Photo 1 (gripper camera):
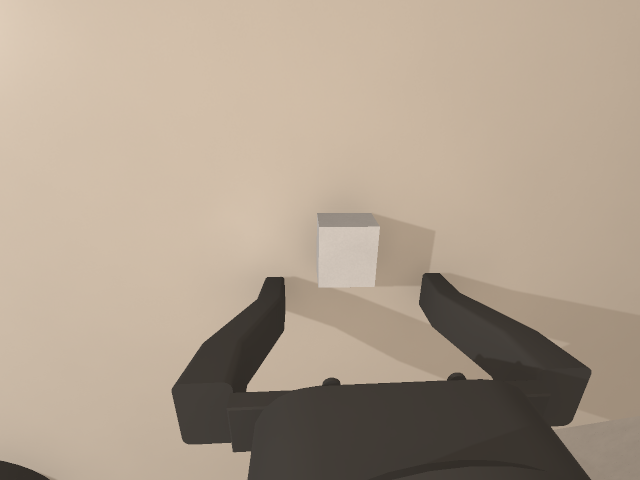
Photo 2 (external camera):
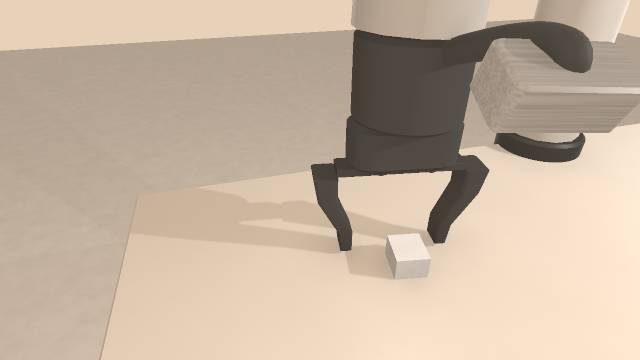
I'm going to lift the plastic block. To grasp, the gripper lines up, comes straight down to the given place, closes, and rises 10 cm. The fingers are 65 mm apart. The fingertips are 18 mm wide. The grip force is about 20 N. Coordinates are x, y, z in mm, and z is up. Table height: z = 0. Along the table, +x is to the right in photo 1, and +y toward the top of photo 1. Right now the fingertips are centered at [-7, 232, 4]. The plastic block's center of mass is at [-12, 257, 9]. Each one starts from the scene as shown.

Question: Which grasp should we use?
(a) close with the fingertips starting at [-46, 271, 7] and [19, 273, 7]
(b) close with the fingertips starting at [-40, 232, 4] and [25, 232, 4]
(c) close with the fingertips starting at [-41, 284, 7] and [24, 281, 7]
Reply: (a)

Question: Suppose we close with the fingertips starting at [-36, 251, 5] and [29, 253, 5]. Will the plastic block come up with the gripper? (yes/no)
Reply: yes

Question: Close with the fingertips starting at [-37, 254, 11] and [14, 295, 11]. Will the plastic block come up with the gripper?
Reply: No
